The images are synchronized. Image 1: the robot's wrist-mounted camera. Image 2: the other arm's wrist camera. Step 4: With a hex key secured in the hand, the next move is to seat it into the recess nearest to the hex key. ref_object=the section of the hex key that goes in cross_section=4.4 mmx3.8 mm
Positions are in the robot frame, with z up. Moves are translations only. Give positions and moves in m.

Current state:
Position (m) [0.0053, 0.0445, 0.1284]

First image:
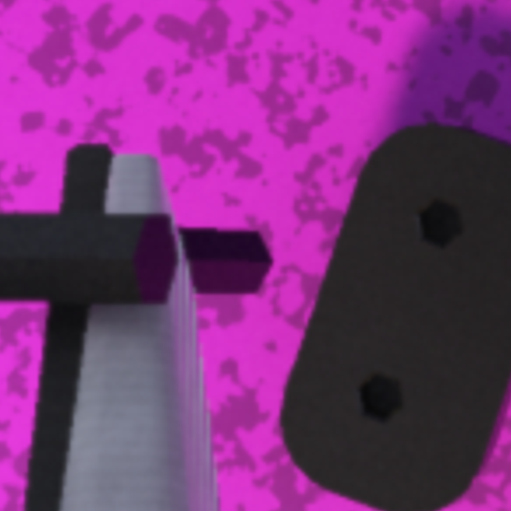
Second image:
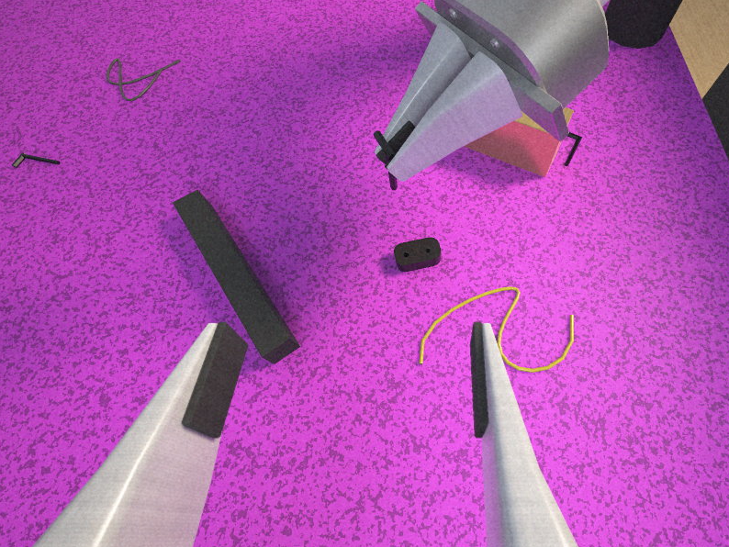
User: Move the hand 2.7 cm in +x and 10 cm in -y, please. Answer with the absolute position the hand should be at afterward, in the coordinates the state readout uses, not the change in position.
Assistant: [0.0323, -0.0555, 0.1284]
